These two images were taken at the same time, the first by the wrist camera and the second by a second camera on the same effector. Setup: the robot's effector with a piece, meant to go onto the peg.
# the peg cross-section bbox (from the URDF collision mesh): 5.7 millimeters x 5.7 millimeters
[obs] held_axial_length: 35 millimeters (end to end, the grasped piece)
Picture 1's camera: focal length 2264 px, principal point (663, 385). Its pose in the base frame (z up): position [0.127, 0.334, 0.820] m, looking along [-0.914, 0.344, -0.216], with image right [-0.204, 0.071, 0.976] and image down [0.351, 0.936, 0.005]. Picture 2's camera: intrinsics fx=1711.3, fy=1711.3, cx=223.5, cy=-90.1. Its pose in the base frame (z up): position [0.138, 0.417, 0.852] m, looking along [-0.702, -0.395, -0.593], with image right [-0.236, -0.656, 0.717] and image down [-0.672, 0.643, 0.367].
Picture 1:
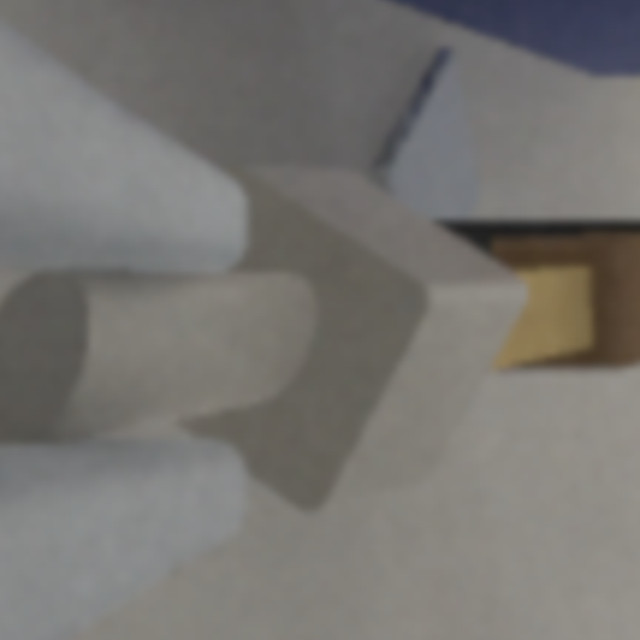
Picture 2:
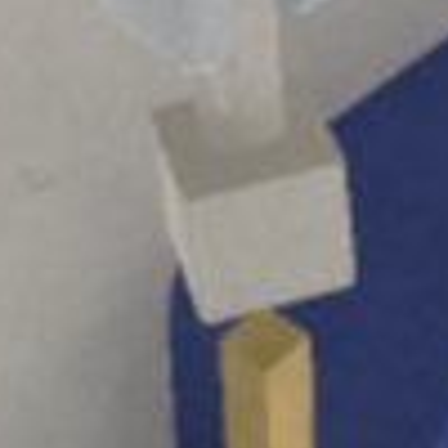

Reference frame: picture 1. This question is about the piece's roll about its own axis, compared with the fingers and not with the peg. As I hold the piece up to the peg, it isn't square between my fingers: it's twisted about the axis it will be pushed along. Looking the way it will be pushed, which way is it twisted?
Clockwise

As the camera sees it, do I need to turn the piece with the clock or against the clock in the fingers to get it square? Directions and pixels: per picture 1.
against

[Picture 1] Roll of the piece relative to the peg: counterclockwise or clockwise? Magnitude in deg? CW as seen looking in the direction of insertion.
Clockwise, 31°

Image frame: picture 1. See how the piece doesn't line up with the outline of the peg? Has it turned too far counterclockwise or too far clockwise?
clockwise

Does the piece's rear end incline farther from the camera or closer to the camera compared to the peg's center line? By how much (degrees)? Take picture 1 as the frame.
Farther, 6°

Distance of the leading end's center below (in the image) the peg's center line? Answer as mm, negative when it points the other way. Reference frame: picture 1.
-0.3

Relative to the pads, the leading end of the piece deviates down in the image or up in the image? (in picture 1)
Up

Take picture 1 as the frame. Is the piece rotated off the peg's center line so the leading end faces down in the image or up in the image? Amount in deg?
Down, 1°

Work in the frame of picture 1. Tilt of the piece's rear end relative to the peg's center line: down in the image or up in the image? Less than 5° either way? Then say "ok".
ok
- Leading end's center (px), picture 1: (384, 327)
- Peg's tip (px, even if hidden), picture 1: (445, 323)
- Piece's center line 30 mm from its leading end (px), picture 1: (89, 356)
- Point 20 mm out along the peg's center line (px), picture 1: (328, 342)
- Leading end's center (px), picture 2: (260, 255)
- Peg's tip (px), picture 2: (264, 337)
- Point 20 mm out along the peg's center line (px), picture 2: (257, 175)
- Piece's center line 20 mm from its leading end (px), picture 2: (234, 69)
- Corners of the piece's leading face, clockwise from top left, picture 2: (167, 227), (311, 190), (358, 285), (203, 327)
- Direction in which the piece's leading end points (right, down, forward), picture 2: [0.12, 0.86, 0.49]
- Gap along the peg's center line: 10.0 mm
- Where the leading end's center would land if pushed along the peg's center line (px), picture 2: (263, 333)
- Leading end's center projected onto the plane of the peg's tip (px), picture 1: (439, 319)

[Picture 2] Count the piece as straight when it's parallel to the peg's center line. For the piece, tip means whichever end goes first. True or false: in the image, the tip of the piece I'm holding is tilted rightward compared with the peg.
True

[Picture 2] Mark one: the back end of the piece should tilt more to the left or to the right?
right
